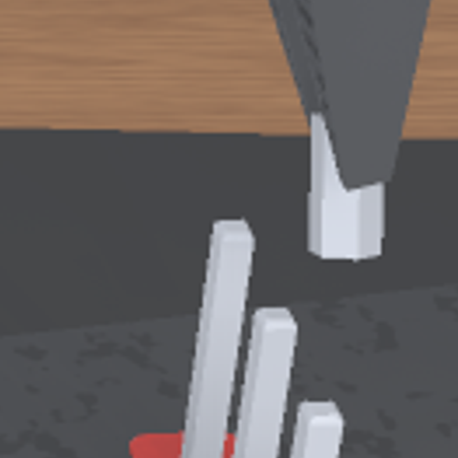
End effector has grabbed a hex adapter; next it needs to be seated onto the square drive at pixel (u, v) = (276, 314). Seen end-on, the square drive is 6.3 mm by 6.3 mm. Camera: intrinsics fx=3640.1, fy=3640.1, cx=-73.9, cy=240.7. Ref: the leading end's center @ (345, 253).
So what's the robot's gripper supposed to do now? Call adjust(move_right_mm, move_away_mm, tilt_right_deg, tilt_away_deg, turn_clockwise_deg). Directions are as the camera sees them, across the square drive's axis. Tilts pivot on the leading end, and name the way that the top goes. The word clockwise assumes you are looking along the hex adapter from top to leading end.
adjust(-10.2, -3.9, 8, -20, 2)
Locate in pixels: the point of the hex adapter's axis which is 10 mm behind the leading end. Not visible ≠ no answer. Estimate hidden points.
(346, 197)
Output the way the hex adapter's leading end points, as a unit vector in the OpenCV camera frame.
[0.00, 0.98, 0.18]
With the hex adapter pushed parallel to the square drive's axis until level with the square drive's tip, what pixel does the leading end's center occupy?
(335, 311)
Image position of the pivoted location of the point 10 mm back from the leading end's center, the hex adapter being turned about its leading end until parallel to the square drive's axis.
(353, 205)
